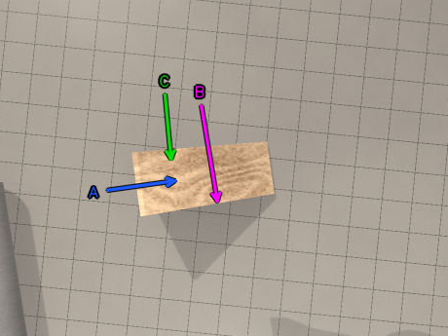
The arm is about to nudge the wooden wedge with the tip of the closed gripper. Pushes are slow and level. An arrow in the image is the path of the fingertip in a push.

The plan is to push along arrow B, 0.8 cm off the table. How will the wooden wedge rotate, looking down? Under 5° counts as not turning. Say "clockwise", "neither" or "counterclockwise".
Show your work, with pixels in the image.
The push goes from [201, 105] to [217, 200].
In the image, it goes mostly down.
The center of mass is at [192, 177].
The push's line passes right of the center of mass.
Pushing down, right of the center of mass, turns it clockwise.
Answer: clockwise
